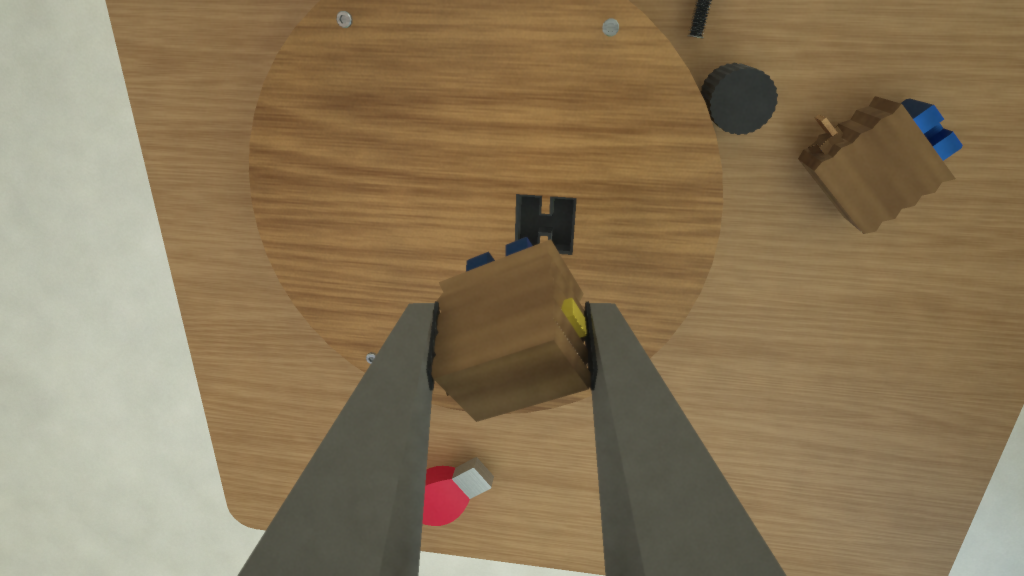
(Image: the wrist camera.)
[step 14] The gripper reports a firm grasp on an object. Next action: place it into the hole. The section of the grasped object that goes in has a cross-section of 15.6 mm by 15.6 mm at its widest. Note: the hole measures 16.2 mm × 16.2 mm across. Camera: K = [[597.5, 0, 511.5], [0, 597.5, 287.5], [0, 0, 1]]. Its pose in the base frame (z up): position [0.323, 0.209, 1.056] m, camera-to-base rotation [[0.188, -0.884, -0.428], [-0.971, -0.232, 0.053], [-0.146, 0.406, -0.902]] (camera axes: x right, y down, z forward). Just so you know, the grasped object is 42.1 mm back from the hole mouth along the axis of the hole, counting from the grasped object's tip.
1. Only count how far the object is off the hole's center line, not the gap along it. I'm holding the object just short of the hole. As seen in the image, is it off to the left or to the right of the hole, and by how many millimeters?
To the left, 4.4 mm
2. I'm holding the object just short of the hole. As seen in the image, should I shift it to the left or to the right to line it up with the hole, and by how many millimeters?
To the right, 4.4 mm
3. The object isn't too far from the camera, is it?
No, it isn't.
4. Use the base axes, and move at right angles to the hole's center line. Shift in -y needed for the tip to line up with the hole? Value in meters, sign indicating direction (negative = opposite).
+0.0042
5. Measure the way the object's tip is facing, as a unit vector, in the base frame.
[0.32, 0.20, -0.93]
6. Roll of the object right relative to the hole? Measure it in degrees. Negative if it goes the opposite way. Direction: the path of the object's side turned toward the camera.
-27.1
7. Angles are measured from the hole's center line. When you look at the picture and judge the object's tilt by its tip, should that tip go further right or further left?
The tip should go further right.
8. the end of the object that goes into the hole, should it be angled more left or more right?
right
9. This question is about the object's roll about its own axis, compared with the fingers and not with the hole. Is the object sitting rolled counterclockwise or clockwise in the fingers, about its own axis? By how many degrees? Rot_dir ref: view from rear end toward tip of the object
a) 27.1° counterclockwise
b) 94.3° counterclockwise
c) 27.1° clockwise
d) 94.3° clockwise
a
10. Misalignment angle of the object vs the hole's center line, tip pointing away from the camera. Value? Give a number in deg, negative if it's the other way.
-17.5
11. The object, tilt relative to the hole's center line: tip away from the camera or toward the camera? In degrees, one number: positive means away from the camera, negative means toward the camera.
-17.5
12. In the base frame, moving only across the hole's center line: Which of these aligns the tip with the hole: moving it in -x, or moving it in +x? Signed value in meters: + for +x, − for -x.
-0.0018
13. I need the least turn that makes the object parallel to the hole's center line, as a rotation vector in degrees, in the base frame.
[-12, 19, 0]
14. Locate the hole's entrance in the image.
(544, 224)
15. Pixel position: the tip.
(511, 269)
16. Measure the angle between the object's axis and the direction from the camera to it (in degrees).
42.8°
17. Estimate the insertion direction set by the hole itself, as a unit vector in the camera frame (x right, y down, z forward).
[0.15, -0.41, 0.90]
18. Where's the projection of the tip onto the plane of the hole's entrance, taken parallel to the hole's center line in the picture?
(532, 216)
